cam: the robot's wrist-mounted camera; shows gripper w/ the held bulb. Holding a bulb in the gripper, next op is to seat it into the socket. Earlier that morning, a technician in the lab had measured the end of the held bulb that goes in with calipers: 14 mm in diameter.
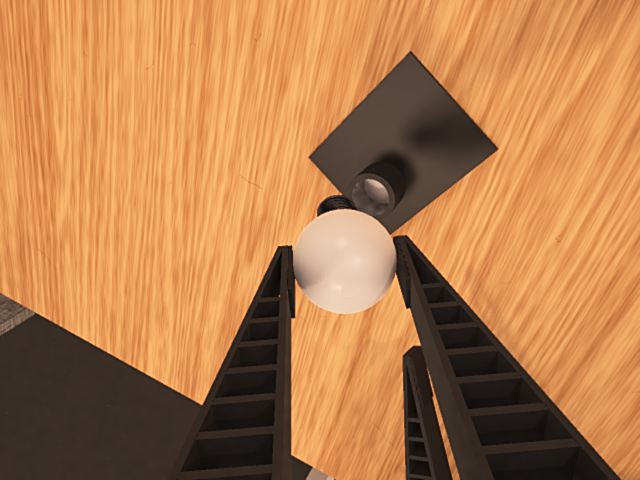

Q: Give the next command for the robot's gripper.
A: Tilt the bulb's back end 26.5° left and 2.5° toward the top of the picture, pivoting on its leading end. Shift the bulb 0.5 mm right and 6.9 mm toward the bottom of the picture. Then slide it straight in.
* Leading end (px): x=337, y=212
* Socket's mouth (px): x=370, y=197
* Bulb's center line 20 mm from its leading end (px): x=341, y=241
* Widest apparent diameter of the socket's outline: 39 px
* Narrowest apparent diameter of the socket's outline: 34 px
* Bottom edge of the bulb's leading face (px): x=336, y=229
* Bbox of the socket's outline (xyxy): [352, 179, 388, 215]
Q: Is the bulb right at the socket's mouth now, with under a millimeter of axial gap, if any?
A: No
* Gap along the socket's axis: 32.7 mm
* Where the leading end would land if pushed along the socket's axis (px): x=369, y=180
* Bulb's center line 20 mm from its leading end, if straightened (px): x=312, y=236
